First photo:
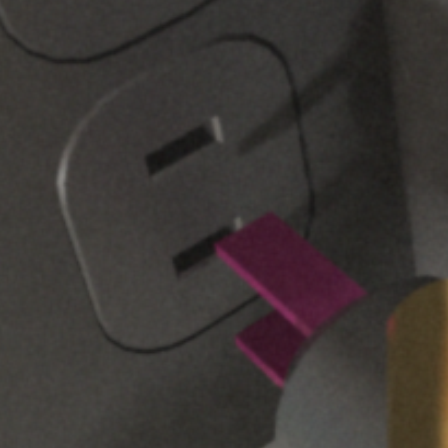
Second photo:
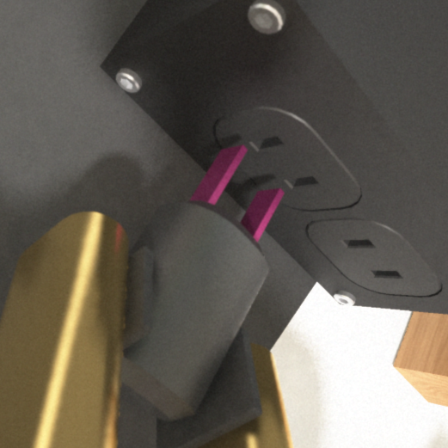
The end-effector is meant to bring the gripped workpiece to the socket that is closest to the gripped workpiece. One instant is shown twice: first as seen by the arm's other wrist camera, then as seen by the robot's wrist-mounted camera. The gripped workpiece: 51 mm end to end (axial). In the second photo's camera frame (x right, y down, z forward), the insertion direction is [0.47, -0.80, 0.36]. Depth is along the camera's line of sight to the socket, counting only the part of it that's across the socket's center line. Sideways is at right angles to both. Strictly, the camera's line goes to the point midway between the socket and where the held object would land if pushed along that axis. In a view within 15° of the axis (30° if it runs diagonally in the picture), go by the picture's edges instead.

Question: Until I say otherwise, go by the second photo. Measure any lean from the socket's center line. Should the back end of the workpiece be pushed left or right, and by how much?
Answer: Right, 2°

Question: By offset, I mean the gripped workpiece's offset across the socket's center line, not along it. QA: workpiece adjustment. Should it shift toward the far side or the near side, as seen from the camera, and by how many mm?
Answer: Far side, 3.2 mm

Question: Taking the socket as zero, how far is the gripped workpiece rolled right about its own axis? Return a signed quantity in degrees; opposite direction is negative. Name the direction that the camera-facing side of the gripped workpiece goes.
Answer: 0

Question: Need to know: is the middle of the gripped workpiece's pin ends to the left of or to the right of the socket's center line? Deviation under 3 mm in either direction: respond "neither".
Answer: left

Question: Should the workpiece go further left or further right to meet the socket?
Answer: right

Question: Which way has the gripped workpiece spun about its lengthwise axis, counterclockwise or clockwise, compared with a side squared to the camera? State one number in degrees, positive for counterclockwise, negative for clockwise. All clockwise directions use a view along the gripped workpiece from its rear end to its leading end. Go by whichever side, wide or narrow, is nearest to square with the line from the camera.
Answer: -33

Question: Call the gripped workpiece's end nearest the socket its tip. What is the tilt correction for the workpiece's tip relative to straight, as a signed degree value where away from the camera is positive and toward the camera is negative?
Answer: -2°
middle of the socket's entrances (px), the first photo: [197, 201]
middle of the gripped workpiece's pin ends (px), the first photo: [251, 277]
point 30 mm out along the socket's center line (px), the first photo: [400, 368]
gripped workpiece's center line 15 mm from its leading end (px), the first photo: [348, 366]
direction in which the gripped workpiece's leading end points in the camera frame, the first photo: [-0.68, -0.53, 0.51]
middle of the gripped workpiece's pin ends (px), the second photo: [253, 170]
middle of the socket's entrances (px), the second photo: [285, 164]
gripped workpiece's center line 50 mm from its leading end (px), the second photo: [125, 389]
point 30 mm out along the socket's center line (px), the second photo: [223, 284]
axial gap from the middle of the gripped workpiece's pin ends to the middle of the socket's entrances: 6.5 mm
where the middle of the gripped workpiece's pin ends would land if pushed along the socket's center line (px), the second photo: [266, 145]
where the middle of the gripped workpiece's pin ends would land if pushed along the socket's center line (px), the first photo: [212, 244]
